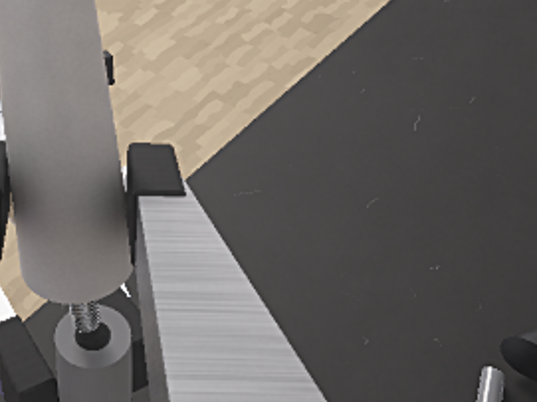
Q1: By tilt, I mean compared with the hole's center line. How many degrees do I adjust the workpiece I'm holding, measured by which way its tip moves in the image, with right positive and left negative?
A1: -4°
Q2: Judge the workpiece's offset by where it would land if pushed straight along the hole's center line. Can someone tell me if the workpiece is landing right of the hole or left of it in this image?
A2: It's landing left of it.
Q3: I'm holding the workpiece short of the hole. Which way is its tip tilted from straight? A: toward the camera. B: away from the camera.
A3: A
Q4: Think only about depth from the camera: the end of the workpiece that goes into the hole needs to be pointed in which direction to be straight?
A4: Away from the camera
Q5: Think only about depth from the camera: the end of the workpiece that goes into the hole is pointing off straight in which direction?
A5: Toward the camera
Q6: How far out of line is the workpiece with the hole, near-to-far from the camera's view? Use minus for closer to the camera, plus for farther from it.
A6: +1.8 mm
